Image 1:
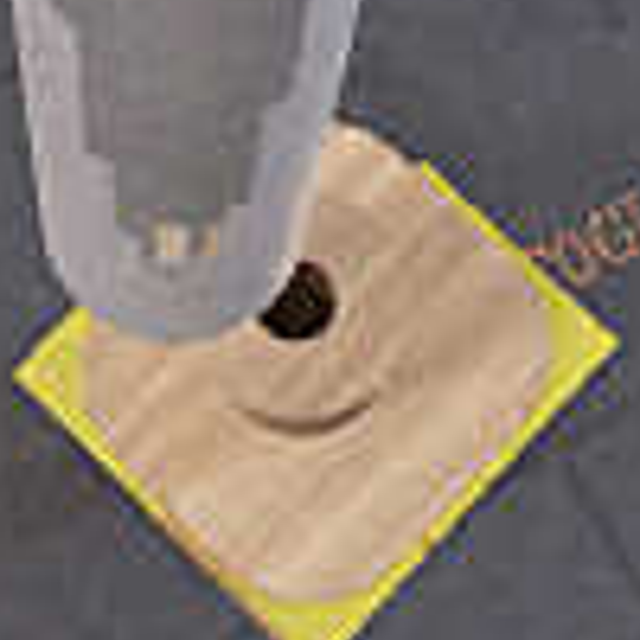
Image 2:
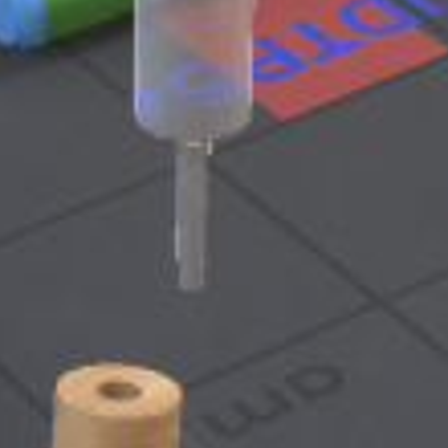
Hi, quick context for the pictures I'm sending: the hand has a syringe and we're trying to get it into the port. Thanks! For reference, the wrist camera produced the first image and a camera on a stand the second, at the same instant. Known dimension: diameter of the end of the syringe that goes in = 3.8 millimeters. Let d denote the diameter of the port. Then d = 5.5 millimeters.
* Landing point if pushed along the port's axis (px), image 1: (181, 335)
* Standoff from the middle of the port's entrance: 13 mm
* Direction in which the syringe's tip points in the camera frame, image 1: [0.01, 0.43, 0.90]
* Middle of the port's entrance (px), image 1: (295, 300)
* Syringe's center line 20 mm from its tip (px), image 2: (192, 136)

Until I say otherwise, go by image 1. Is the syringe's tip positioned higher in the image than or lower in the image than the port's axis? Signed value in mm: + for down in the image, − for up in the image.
2
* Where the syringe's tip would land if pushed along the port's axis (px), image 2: (181, 387)
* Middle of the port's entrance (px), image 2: (119, 391)

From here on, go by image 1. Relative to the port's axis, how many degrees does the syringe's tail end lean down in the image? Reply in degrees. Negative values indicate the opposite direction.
-9

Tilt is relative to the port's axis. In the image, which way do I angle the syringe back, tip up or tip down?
Tip up
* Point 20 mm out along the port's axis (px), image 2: (132, 234)
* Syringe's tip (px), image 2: (191, 283)
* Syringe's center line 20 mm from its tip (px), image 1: (172, 228)
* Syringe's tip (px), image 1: (168, 320)

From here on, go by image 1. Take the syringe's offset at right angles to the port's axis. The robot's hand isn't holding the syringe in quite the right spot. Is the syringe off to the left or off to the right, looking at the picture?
It's off to the left.

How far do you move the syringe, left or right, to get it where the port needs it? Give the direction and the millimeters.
7 mm right
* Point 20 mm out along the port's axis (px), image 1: (291, 272)

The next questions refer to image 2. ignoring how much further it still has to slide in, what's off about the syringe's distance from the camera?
it's too far

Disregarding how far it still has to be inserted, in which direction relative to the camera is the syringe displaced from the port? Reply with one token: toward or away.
away
